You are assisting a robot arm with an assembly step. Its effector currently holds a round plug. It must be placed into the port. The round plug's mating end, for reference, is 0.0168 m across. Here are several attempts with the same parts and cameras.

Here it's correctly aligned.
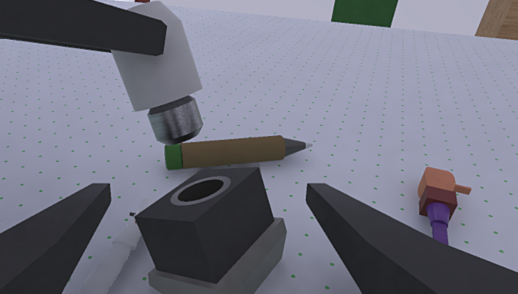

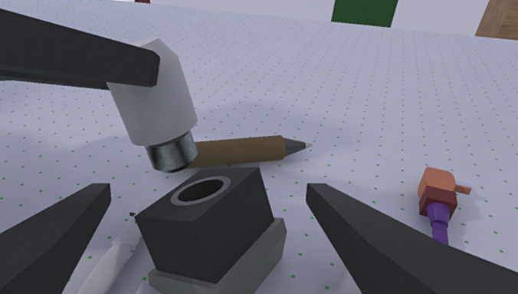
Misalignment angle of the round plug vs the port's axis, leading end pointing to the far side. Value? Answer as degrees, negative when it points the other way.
10.0
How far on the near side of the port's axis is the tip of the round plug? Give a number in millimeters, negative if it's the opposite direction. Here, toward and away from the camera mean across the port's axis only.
-3.3
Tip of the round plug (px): (177, 164)
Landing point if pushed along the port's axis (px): (187, 191)
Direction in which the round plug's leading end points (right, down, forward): [0.28, 0.84, 0.47]

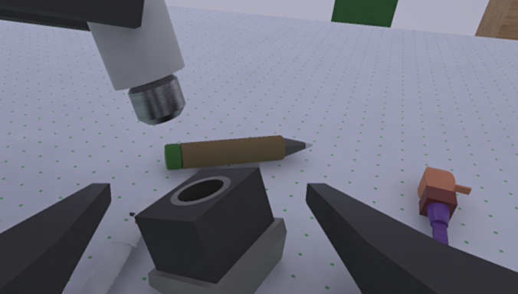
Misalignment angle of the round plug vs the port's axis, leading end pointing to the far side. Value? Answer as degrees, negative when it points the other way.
5.9
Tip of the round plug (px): (164, 118)
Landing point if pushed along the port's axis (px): (191, 193)
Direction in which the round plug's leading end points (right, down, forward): [0.29, 0.87, 0.41]

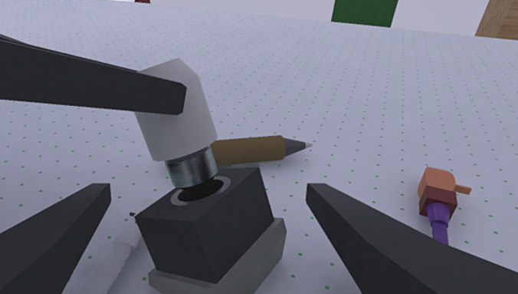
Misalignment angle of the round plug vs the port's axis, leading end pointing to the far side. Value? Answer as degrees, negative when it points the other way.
0.4
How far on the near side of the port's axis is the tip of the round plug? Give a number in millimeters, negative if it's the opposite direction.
0.0
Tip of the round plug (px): (197, 183)
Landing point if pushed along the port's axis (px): (200, 190)
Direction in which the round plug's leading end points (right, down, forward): [0.31, 0.90, 0.32]

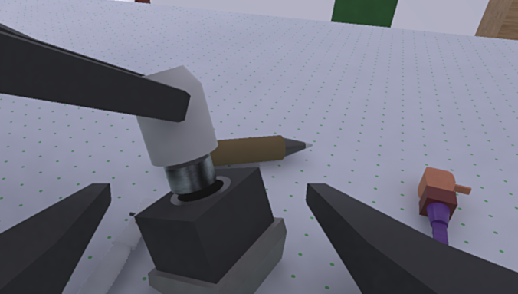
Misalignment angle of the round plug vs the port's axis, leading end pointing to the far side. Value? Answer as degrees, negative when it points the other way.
-0.1
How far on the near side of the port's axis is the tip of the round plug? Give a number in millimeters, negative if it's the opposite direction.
0.0
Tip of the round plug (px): (195, 190)
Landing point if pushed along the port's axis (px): (196, 191)
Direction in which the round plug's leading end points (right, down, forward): [0.26, 0.91, 0.31]

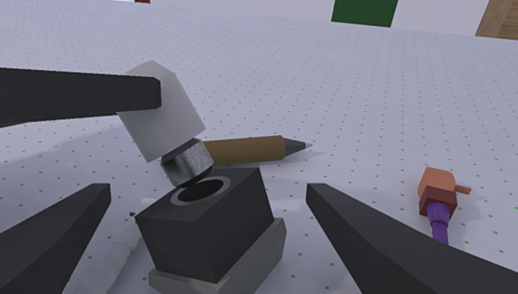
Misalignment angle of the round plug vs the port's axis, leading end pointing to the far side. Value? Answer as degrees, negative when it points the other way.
-8.5
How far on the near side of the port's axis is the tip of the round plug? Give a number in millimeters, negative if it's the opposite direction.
0.0
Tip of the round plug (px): (196, 179)
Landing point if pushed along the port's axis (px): (200, 190)
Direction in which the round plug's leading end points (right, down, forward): [0.50, 0.85, 0.17]

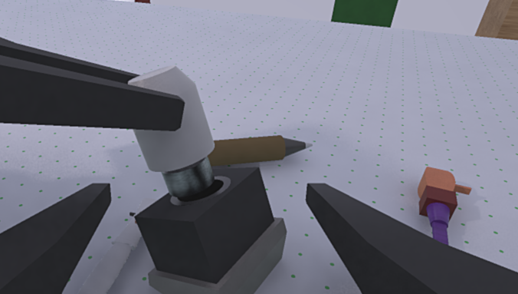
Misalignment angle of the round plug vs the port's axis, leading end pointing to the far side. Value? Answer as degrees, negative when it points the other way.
5.1
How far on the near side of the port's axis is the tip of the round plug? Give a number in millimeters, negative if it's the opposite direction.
1.0
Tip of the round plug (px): (193, 190)
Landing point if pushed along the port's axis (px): (194, 193)
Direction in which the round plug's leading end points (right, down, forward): [0.30, 0.87, 0.39]

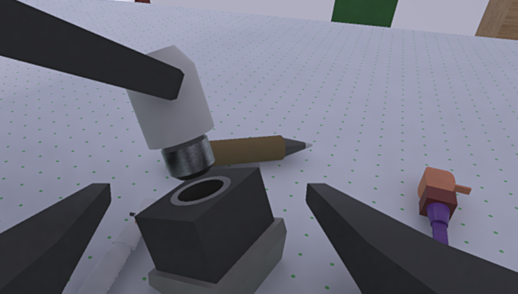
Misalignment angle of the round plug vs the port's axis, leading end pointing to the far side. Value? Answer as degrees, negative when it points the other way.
-0.5
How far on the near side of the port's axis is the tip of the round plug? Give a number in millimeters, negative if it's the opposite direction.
-0.1
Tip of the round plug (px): (194, 173)
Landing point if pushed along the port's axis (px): (200, 190)
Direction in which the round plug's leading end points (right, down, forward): [0.31, 0.90, 0.30]
